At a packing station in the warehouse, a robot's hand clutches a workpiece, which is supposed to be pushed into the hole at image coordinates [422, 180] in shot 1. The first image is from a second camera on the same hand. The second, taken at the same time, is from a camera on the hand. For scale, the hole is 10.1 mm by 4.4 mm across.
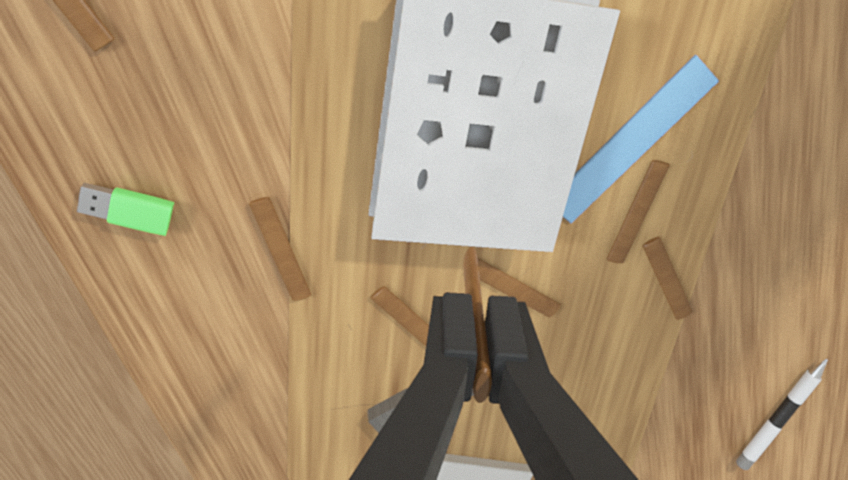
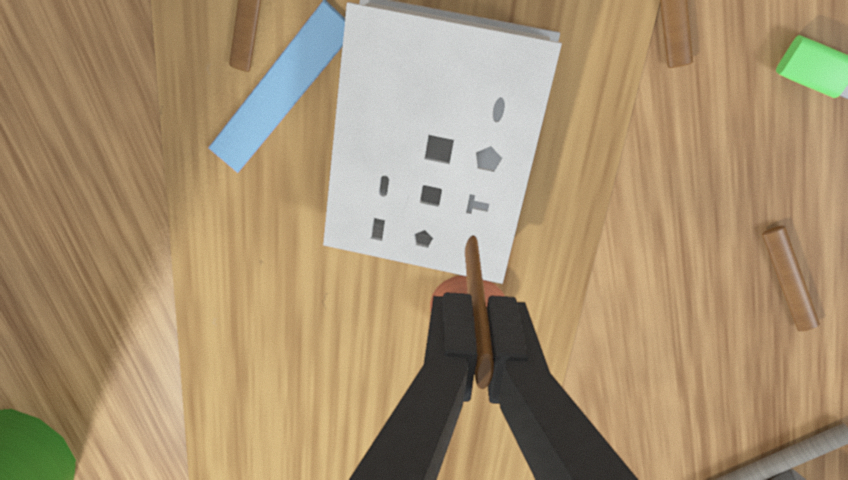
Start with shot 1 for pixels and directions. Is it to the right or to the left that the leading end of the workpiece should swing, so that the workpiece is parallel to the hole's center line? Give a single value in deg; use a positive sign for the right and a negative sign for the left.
-7
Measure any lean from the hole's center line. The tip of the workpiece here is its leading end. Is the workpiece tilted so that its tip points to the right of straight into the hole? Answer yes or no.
yes
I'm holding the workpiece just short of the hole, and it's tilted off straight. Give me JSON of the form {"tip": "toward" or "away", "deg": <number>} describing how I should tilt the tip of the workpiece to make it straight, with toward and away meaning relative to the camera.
{"tip": "toward", "deg": 4}
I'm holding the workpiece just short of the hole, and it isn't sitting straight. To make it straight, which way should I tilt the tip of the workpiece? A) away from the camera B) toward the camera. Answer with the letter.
B
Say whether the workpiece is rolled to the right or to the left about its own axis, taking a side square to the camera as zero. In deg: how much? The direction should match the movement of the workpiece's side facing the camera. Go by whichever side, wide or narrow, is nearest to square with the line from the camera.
11° right
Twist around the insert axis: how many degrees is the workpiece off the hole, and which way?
5°, counterclockwise
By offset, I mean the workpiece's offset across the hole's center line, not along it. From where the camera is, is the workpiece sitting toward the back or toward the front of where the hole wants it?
front
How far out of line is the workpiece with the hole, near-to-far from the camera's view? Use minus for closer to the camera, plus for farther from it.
-13.3 mm
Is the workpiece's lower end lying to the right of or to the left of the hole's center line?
right
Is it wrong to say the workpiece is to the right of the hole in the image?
No
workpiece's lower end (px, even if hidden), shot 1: [469, 260]
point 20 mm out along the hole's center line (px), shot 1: [429, 202]
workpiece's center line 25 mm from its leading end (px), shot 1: [474, 311]
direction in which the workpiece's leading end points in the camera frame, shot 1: [0.01, -0.47, 0.88]
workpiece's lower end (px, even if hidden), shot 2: [471, 249]
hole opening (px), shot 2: [498, 110]
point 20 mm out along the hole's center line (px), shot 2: [495, 125]
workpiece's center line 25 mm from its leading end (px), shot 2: [476, 298]
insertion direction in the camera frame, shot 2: [0.15, -0.45, 0.88]
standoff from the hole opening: 87.9 mm
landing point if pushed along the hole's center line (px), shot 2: [492, 146]
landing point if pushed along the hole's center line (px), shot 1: [427, 146]
